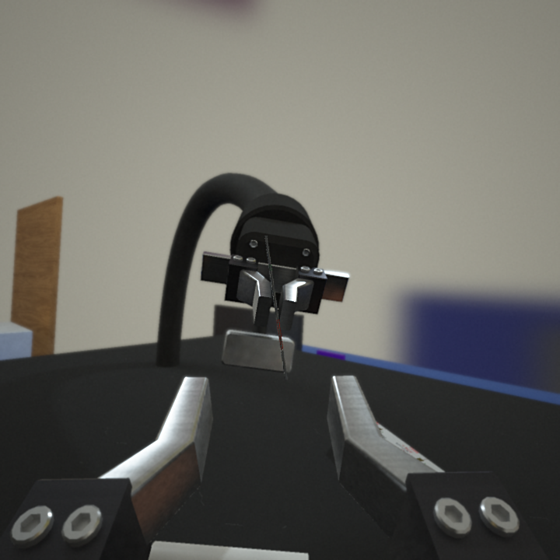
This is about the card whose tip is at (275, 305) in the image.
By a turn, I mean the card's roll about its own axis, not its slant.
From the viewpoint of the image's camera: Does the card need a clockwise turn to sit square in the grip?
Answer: Yes
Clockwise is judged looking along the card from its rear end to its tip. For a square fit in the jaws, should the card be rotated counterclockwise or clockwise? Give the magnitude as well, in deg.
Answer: Counterclockwise, 16°
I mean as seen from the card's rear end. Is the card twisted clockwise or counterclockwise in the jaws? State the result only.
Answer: Clockwise
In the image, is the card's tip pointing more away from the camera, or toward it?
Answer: Toward
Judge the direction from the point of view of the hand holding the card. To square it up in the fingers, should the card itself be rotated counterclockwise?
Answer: Yes
